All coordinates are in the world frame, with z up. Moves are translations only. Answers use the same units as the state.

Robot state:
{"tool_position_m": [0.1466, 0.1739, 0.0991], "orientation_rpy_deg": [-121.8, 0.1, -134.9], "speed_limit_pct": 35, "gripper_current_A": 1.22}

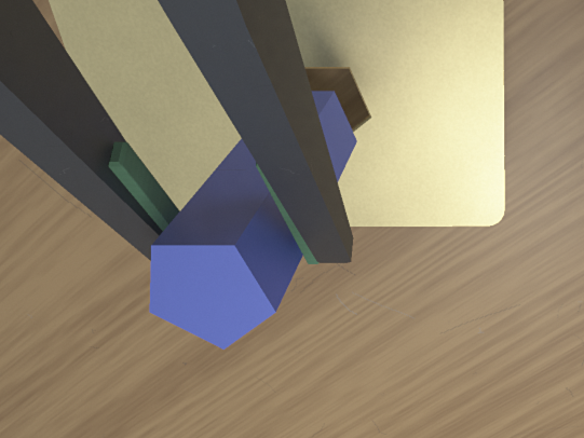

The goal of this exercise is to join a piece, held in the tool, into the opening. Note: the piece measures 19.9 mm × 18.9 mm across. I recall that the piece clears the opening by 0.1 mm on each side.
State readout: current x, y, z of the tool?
[0.1466, 0.1739, 0.0991]
